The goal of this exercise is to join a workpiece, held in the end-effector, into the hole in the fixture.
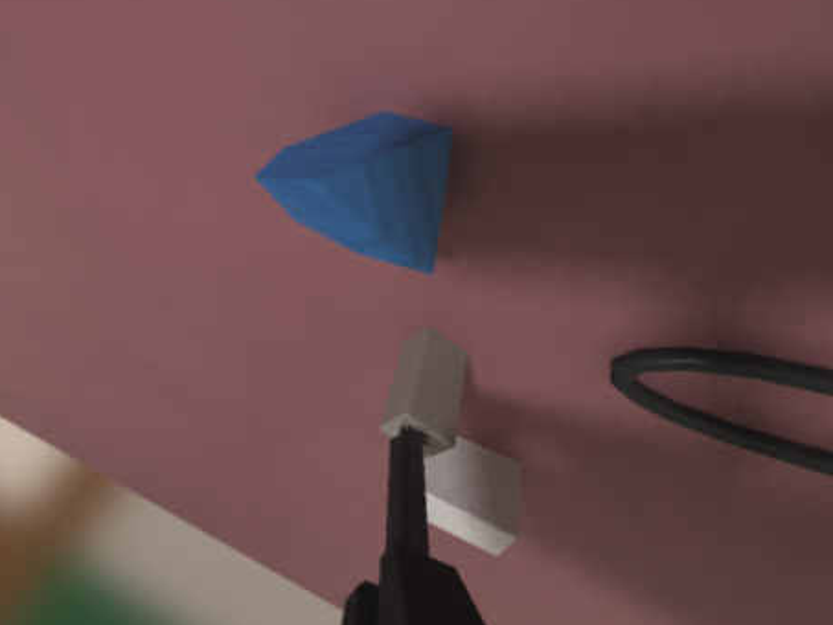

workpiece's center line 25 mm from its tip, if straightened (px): (379, 562)
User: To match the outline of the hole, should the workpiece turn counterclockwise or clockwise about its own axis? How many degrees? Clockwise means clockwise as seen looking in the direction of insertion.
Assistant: clockwise, 5 deg
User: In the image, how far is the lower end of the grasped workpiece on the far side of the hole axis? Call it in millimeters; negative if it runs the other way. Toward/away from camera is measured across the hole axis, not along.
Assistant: -3.8
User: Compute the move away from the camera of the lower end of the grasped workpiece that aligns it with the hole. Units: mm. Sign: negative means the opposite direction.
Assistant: +3.8
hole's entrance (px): (415, 436)
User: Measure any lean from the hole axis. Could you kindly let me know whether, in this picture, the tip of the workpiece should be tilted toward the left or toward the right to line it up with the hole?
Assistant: The tip should be tilted toward the right.
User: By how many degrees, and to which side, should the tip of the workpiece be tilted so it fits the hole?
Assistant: 10° to the right
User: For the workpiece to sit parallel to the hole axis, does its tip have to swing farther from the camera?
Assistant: no
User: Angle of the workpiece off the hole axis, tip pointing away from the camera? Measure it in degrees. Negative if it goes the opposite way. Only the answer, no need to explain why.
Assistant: +24
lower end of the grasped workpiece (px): (407, 439)
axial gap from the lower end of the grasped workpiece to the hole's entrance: 3.2 mm
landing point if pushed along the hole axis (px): (410, 427)
